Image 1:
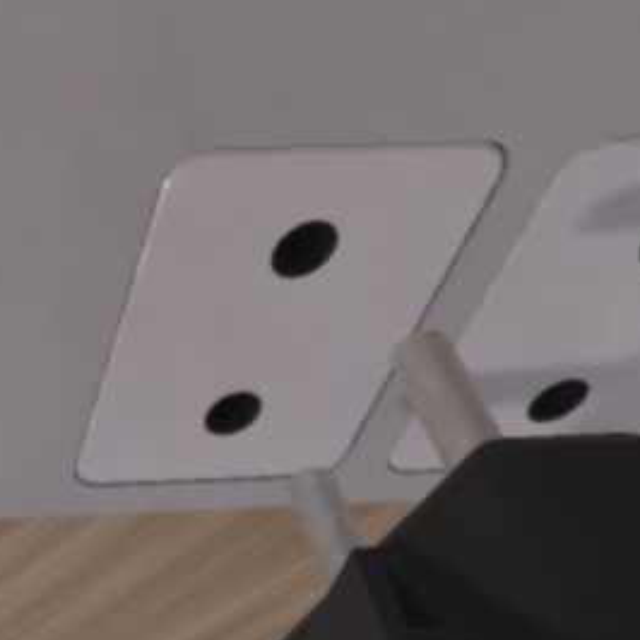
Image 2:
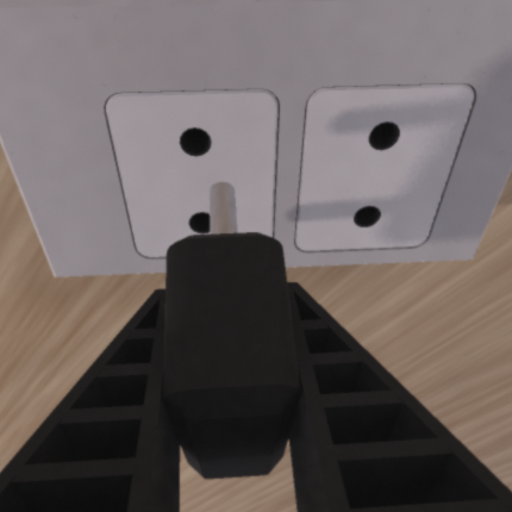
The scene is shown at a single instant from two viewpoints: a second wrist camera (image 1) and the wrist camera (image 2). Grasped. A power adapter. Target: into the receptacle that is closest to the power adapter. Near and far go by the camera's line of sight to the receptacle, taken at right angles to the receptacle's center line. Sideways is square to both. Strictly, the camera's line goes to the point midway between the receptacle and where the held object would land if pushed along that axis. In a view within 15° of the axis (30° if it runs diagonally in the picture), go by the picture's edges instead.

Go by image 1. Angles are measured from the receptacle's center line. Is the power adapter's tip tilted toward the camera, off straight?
Yes.
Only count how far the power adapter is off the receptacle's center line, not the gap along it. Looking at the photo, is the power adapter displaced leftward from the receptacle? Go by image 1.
No
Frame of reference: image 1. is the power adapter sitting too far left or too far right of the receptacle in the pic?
too far right
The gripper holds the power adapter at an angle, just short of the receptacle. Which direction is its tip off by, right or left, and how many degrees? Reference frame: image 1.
Right, 8 degrees
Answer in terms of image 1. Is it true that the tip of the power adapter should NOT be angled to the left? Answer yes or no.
no
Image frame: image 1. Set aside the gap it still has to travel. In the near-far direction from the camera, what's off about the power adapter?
It's too far from the camera.
